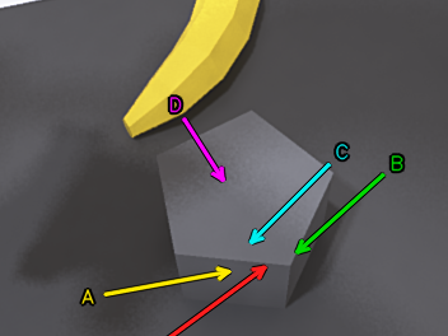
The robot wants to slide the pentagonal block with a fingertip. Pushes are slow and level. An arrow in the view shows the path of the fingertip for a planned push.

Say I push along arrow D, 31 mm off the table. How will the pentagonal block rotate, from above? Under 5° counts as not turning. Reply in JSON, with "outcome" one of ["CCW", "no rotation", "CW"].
{"outcome": "no rotation"}
